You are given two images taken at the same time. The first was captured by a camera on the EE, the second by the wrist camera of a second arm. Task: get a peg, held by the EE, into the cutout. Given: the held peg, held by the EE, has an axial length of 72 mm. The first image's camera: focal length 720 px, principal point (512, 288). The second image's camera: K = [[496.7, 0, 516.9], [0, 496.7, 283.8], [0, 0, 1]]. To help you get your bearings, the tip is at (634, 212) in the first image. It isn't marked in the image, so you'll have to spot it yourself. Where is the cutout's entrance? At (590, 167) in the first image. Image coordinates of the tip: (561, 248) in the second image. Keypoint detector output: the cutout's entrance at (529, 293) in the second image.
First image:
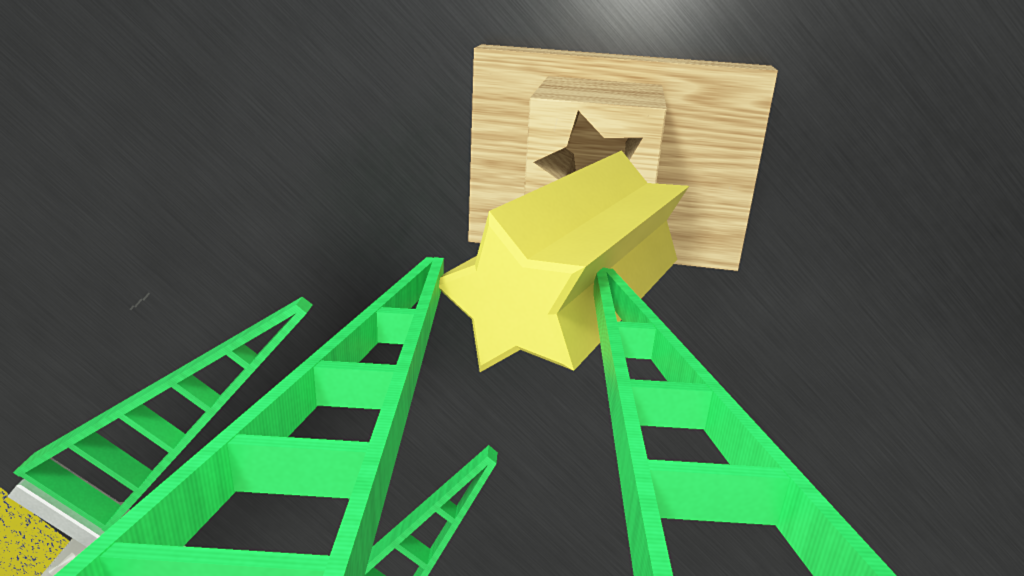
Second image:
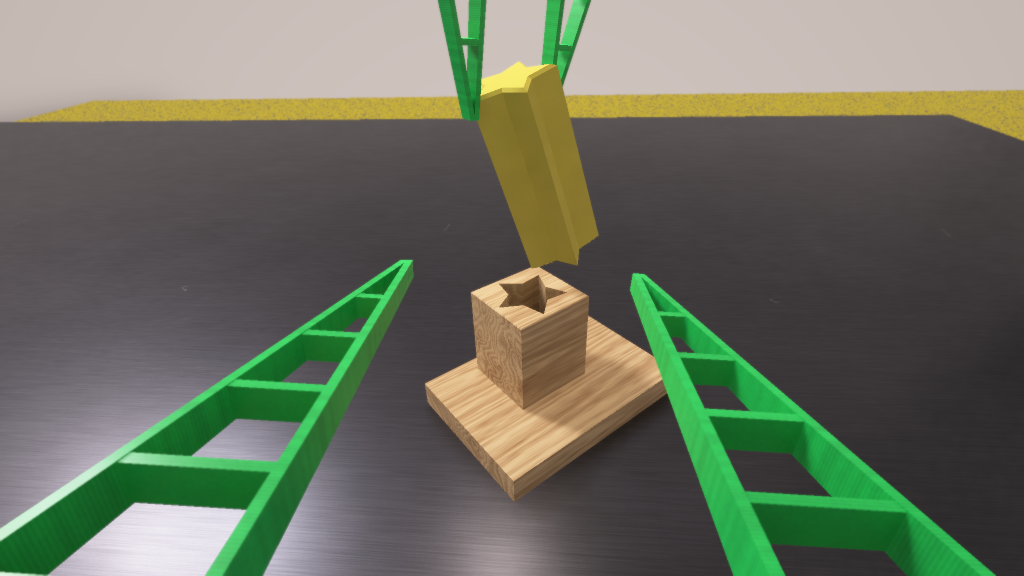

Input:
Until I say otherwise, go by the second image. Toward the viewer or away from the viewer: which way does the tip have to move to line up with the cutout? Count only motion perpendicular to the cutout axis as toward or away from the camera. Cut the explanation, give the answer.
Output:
toward

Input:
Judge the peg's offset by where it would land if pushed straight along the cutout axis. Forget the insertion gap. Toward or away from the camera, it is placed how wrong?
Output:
Too far away from the camera

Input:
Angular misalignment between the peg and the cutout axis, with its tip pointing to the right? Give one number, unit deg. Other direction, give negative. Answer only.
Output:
15

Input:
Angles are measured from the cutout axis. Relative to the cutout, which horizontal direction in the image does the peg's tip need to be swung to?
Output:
Left

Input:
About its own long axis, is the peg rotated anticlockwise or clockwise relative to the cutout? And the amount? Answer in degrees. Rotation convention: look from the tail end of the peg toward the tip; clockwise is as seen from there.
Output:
0°

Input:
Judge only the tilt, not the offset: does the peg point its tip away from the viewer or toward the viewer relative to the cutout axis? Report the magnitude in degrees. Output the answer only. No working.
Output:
away, 10°

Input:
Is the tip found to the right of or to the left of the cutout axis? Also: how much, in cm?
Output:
right, 1.33 cm

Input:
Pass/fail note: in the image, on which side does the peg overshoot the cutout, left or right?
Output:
Right
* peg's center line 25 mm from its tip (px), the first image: (600, 236)
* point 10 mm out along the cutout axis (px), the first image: (588, 177)
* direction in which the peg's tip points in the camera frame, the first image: [0.45, -0.31, 0.84]
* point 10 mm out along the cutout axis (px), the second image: (529, 273)
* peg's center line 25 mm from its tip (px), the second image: (545, 198)
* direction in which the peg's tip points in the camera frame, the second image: [0.29, 0.73, 0.62]
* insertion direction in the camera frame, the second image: [0.03, 0.85, 0.52]
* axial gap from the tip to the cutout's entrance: 1.98 cm
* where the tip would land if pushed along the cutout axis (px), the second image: (560, 288)
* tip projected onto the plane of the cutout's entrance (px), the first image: (634, 190)

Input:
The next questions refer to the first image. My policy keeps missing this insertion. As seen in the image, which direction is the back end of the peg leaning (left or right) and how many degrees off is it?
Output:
Left, 18 degrees

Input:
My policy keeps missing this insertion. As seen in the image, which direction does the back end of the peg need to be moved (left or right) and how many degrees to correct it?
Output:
Right, 18 degrees
